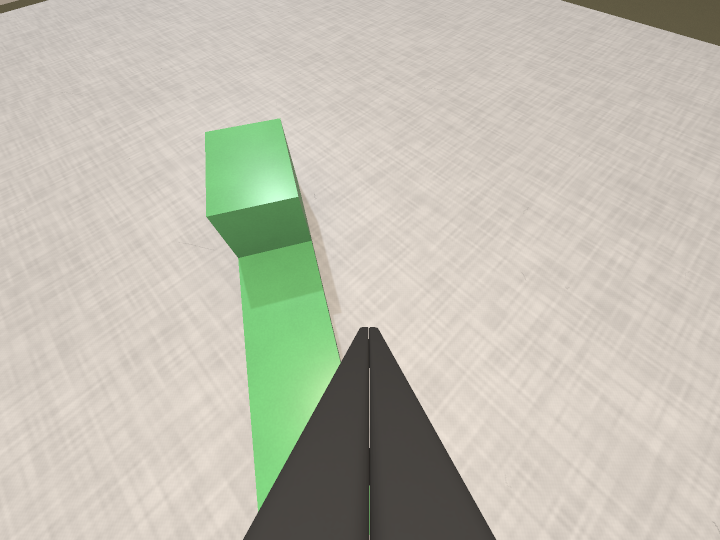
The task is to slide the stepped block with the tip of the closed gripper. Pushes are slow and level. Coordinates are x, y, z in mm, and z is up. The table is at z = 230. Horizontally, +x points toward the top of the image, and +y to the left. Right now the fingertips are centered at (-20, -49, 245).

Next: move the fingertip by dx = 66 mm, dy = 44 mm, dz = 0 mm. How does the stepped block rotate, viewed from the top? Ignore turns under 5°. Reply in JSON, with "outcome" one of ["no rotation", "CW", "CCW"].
{"outcome": "CCW"}
